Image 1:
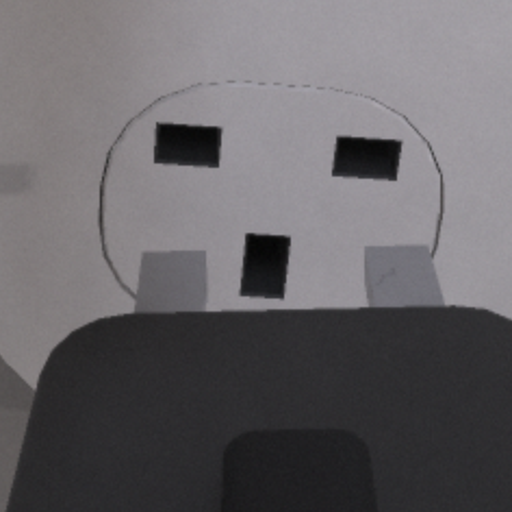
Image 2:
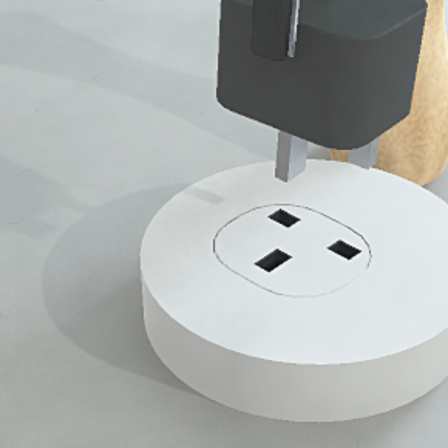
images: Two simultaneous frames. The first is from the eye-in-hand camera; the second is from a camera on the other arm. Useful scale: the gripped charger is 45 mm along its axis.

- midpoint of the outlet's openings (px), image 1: [270, 217]
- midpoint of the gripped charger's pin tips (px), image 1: [286, 343]
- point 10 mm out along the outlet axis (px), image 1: [272, 268]
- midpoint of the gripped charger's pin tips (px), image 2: [306, 164]
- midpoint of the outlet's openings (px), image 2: [291, 248]
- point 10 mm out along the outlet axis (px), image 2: [292, 218]
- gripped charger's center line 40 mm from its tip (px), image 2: [321, 16]
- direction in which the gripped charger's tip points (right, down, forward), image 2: [-0.02, 0.76, 0.65]
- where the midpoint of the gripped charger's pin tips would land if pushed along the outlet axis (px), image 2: [301, 244]
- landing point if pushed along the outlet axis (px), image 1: [279, 195]

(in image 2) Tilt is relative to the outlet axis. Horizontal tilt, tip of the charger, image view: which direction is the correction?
Right

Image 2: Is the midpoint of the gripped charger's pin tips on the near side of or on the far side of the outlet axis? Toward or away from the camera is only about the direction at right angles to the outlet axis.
far side

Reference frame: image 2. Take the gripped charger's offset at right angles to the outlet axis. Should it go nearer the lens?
Yes

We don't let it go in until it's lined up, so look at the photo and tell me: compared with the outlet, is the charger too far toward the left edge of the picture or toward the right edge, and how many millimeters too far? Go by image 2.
Toward the right edge, 2.7 mm

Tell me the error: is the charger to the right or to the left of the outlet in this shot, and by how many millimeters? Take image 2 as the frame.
To the right, 2.7 millimeters

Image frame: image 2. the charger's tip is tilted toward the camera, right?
yes

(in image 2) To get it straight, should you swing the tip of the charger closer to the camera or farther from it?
farther

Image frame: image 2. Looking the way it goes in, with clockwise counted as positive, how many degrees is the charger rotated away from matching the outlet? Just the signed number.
-6

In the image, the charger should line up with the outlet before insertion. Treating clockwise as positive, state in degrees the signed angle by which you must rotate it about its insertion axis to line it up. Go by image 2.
+6°

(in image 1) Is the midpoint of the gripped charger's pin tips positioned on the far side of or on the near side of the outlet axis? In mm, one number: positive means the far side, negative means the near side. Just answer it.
-3.2

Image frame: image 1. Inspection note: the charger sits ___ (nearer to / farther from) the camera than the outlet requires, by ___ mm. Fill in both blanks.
Nearer to, 3.2 mm
